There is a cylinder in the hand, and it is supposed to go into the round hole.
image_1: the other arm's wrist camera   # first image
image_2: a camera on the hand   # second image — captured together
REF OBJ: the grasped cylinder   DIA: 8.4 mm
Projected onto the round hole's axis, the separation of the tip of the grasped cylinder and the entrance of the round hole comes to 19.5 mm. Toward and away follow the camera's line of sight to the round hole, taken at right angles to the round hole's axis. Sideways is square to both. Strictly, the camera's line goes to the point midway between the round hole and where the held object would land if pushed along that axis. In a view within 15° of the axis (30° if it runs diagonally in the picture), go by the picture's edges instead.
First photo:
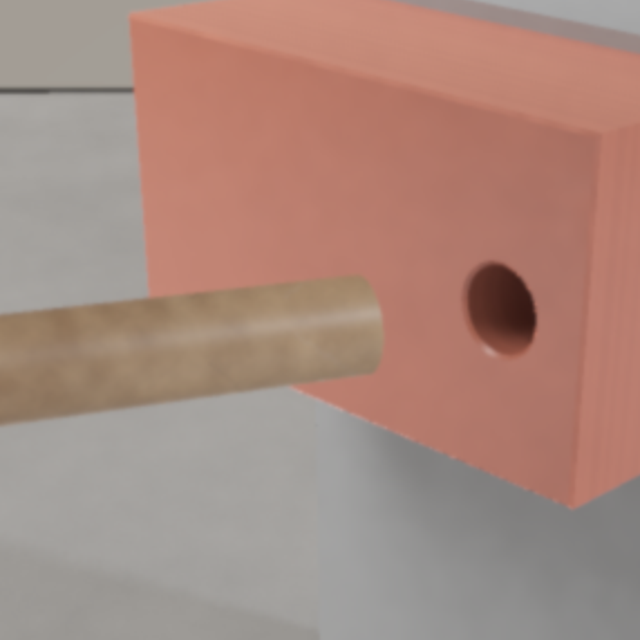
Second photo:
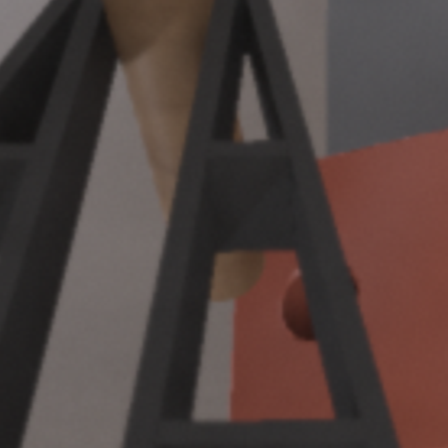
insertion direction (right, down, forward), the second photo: [0.36, 0.57, 0.73]
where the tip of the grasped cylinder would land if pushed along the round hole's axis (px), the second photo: (305, 339)
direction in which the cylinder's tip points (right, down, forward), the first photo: [0.88, -0.19, 0.43]
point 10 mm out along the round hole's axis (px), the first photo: (426, 338)
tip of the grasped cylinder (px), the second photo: (221, 260)
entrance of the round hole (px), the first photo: (498, 311)
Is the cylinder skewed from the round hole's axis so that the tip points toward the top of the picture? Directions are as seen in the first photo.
no
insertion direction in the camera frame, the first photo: [0.66, -0.36, 0.66]
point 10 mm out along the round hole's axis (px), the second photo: (277, 260)
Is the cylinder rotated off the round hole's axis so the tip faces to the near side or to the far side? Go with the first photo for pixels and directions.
near side
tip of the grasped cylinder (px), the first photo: (362, 325)
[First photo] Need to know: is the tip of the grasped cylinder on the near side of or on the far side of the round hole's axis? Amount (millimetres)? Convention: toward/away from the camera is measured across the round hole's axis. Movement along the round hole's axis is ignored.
near side, 3.2 mm
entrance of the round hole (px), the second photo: (318, 299)
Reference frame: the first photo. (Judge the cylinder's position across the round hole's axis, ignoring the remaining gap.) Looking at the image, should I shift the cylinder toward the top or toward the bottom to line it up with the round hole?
Shift it toward the bottom of the image.
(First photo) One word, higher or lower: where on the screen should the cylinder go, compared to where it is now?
lower
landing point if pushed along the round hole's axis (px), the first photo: (512, 272)
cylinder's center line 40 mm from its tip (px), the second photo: (169, 39)
